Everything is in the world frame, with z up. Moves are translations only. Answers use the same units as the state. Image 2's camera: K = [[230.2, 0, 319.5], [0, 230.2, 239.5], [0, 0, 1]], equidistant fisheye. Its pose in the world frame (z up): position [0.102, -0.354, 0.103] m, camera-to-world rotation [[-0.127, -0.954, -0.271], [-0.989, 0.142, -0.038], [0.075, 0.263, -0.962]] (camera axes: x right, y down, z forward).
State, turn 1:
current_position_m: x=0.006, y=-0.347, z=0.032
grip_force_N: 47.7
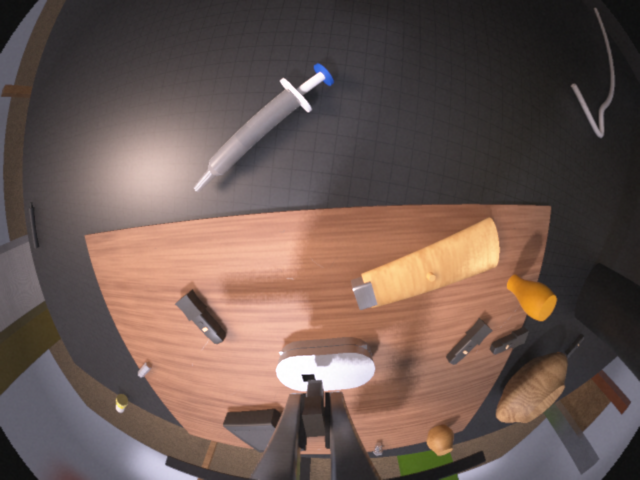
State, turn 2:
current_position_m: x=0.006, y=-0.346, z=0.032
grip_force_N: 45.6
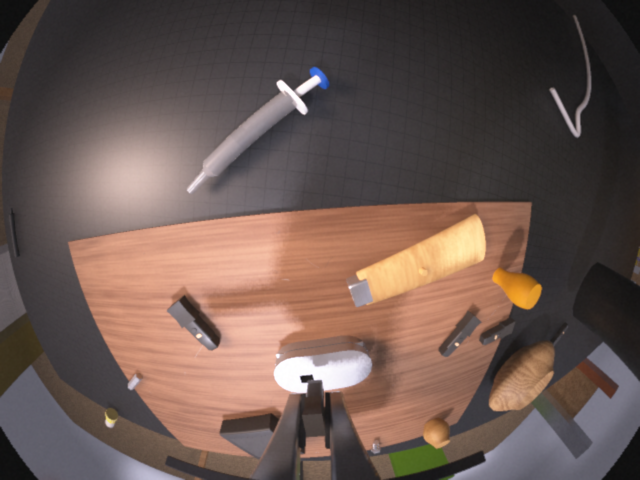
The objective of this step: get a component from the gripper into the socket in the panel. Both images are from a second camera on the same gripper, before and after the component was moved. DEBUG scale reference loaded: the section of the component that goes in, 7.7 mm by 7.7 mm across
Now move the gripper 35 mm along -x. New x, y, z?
x=-0.029, y=-0.346, z=0.032
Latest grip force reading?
45.6 N
